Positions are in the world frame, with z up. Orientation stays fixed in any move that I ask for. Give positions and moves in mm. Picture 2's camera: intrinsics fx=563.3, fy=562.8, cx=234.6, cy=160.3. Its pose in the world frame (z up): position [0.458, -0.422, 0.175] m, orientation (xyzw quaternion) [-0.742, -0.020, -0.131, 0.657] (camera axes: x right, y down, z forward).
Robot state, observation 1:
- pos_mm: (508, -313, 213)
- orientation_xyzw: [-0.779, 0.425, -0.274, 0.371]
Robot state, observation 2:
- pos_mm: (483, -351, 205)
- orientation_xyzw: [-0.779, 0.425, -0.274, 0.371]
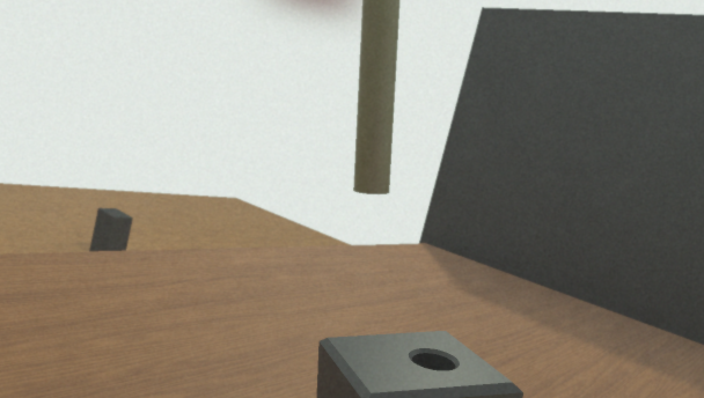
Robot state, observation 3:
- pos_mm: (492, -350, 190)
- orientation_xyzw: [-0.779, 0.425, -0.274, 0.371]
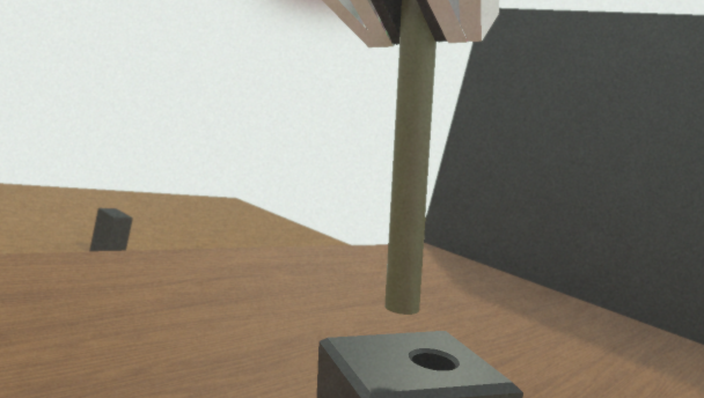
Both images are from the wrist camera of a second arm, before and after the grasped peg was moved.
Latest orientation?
[-0.779, 0.425, -0.274, 0.371]
